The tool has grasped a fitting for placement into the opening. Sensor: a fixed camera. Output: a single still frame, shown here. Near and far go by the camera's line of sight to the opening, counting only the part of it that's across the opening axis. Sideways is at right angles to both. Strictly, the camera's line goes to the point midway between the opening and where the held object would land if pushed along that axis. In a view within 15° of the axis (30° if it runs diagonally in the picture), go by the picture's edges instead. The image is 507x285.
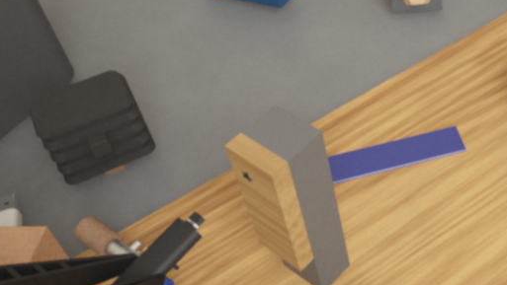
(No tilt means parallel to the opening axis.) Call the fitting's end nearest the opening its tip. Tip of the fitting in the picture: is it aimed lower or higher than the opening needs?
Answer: higher
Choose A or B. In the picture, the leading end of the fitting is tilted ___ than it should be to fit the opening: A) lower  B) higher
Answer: B
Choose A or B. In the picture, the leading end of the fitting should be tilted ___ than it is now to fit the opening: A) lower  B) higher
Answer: A
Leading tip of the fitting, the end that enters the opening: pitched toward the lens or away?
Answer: Toward the lens
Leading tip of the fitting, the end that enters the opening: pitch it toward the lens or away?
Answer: Away
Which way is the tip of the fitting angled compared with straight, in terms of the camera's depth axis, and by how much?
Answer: Toward the camera, 7.3°
